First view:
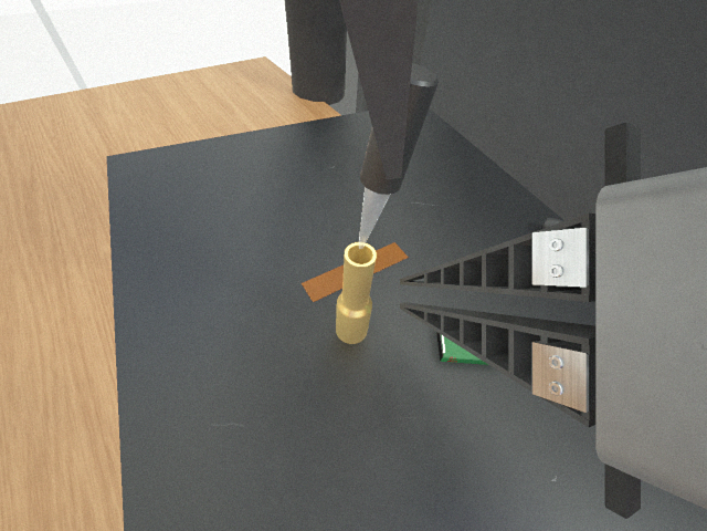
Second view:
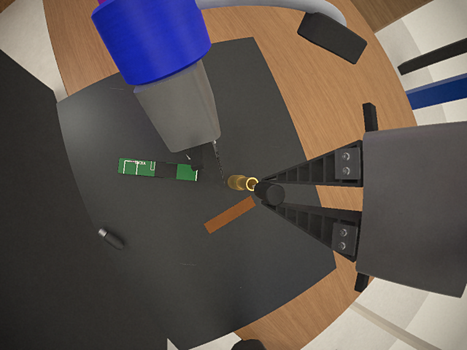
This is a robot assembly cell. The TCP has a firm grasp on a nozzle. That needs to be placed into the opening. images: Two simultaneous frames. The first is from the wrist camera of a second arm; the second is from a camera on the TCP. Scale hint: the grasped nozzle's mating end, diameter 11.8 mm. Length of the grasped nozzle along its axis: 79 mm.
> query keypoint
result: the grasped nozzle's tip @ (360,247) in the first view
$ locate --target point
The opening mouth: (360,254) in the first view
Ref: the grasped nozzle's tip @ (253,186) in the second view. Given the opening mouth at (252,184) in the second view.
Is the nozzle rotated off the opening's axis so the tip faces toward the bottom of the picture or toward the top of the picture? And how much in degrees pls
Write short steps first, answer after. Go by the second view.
Tip at (253,186)
50 mm back along its center line: (265,191)
If it were straight, that would be at (272,189)
The difference has a component of 2.9 px toward the bottom of the picture
At about 1.08 px/mm, that's 2.9 / 1.08 = 2.7 mm
Its tail end leans asin(2.7 / 50) = 3° that way, so its tip points toward the top of the picture
Final answer: Up, 3°
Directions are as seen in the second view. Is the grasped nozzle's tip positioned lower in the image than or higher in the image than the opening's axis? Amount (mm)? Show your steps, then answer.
Tip at (253,186), opening at (252,184)
Gap along the axis ≈ 2.2 mm
Pushed straight in, it lands at (252,186)
Its miss has a component of 2.1 px toward the bottom of the picture
Scale that way ≈ 0.85 px/mm
Offset = 2.1 / 0.85 = 2.5 mm
Final answer: Lower, 2.5 mm
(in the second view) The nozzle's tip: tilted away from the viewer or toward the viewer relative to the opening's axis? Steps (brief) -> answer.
If it were straight, the nozzle would be seen about 21° from end-on
It's seen about 14° from end-on
Its tail end leans 21 - 14 = 7° toward the viewer, so its tip points away from the viewer
Final answer: Away
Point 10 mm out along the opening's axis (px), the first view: (362,240)
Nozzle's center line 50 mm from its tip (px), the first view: (388,155)
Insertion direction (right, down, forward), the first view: [-0.06, 0.62, 0.78]
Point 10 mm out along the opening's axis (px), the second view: (255,184)
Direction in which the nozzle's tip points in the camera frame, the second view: [-0.14, -0.04, 0.99]
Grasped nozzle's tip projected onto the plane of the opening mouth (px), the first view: (360,250)
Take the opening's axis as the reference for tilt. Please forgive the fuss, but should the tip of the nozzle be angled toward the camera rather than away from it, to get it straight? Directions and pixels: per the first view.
No
